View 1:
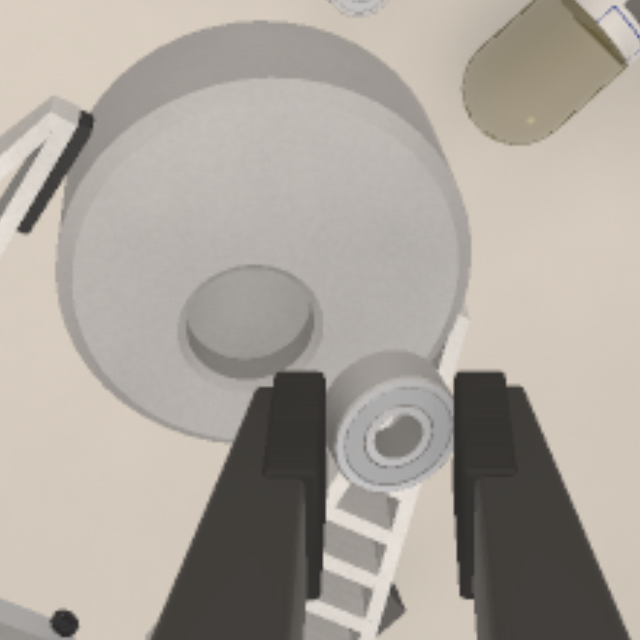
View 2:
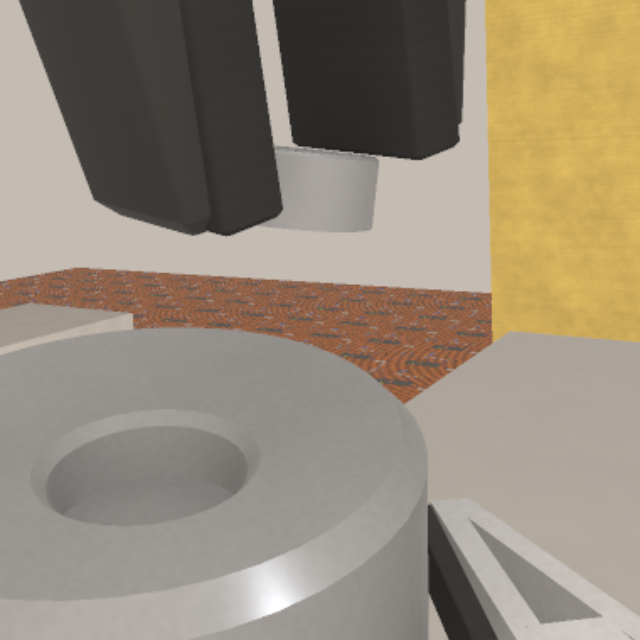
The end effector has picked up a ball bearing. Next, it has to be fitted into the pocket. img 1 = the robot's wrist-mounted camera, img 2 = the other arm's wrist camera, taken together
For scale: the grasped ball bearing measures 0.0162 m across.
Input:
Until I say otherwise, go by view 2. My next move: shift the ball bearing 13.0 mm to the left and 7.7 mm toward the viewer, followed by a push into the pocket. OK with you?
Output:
No. Swing the ball bearing's back end 8° to the left and 6° toward the viewer, pivoting on its leading end. Then make that move, and guide it straight in.
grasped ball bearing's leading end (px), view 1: [382, 407]
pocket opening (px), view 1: [251, 329]
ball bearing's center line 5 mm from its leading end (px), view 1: [395, 430]
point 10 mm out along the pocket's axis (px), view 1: [255, 370]
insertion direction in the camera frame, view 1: [-0.16, -0.36, 0.92]
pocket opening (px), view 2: [147, 459]
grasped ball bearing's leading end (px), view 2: [283, 218]
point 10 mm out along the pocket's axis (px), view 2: [139, 349]
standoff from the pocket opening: 18.8 mm
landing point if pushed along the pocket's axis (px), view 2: [289, 410]
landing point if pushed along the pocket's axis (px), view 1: [363, 327]
